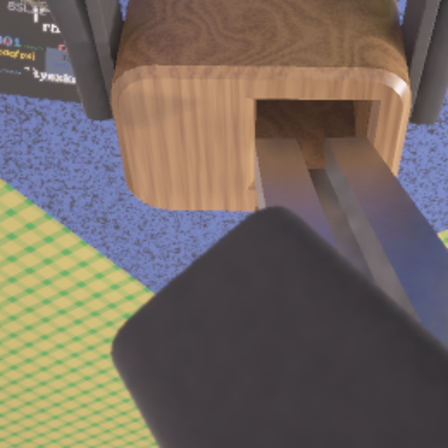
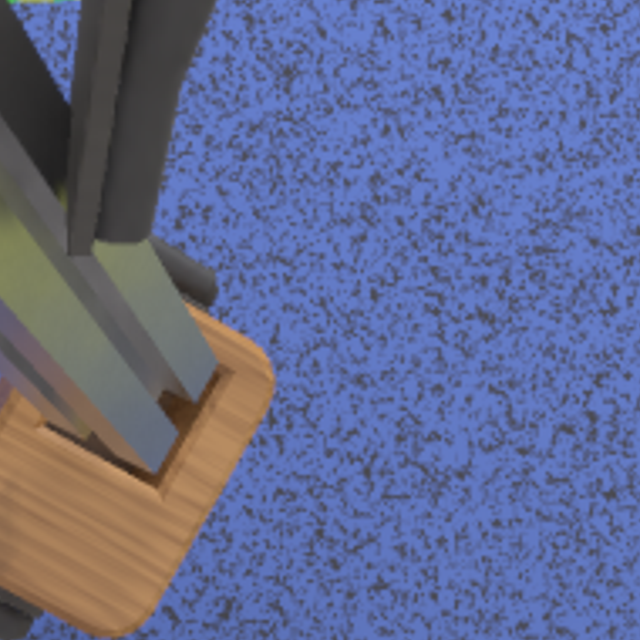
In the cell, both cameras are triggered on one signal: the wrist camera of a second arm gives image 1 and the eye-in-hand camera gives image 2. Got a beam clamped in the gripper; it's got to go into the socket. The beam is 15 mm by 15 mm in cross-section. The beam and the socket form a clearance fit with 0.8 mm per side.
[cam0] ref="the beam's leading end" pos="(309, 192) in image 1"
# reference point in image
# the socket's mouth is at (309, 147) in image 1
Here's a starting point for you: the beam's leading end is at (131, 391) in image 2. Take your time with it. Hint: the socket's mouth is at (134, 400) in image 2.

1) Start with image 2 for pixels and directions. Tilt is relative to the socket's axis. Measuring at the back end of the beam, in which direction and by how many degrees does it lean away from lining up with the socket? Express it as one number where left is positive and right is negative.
+25°

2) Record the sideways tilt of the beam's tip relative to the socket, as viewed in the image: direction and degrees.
Right, 25°

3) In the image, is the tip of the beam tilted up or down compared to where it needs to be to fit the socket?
down

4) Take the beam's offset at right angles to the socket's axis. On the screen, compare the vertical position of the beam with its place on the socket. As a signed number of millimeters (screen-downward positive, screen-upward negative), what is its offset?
-1.1 mm

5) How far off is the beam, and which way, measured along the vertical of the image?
1.1 mm toward the top
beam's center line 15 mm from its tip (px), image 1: (322, 229)
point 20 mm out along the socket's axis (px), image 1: (312, 254)
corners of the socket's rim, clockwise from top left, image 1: (253, 104), (372, 105), (360, 186), (253, 185)
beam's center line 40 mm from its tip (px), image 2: (33, 267)
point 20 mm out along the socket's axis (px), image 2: (171, 402)
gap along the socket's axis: 11.6 mm
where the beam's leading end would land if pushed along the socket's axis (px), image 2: (112, 391)
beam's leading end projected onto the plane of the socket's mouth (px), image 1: (308, 132)

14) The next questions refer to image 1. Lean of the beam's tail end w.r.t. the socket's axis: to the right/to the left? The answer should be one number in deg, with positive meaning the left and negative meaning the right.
-5

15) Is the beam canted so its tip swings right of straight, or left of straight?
Left
